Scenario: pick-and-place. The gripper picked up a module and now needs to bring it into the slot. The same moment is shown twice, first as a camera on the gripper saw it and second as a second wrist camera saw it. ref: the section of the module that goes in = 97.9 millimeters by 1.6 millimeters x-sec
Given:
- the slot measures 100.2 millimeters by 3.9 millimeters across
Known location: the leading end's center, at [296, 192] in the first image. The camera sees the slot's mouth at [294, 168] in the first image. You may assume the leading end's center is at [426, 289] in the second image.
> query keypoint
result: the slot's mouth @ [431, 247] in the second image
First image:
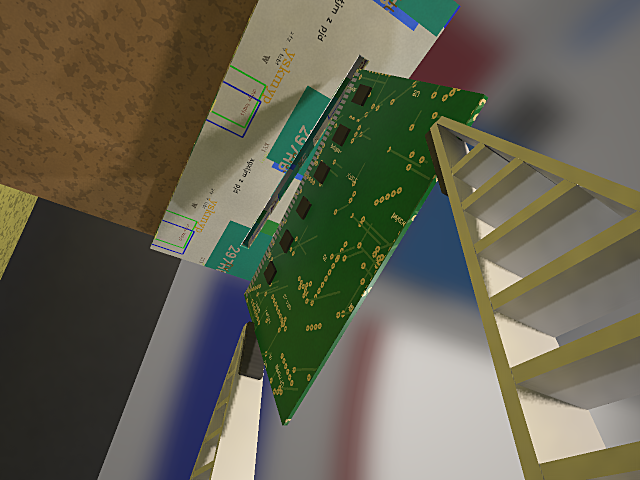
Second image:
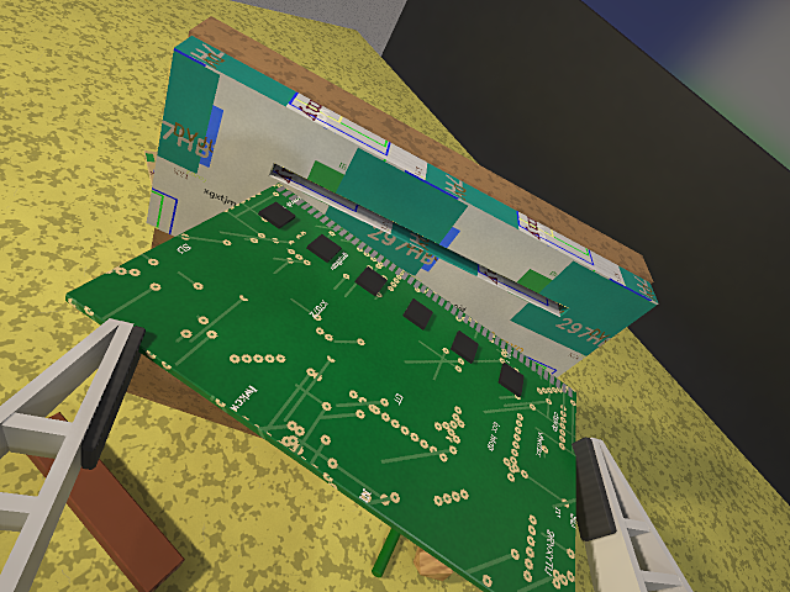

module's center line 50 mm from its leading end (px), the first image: [348, 256]
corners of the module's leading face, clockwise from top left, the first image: [353, 75], [357, 77], [249, 290], [246, 289]
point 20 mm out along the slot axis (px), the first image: [296, 195]
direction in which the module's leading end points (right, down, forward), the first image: [-0.33, -0.46, 0.83]
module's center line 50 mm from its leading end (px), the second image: [354, 414]
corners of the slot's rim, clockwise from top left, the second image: [275, 164], [567, 308], [559, 315], [271, 175]
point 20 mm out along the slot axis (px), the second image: [427, 292]
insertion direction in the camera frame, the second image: [0.11, -0.69, 0.72]
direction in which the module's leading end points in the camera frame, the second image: [0.32, -0.47, 0.82]
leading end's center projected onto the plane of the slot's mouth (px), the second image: [430, 247]
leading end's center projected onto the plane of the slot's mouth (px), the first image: [294, 167]
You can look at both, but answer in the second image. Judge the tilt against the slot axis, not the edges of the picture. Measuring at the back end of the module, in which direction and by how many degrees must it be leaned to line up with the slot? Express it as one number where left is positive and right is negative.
-13°
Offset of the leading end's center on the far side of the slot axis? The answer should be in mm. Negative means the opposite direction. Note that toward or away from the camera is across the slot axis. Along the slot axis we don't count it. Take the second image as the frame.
-0.1
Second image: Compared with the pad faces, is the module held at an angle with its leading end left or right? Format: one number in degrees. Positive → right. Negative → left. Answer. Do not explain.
26
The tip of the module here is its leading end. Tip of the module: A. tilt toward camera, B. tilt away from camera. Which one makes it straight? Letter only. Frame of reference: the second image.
A
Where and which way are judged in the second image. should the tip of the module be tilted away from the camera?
no
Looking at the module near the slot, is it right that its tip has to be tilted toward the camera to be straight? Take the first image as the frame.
Yes
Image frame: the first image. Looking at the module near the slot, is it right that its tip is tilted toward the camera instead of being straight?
No
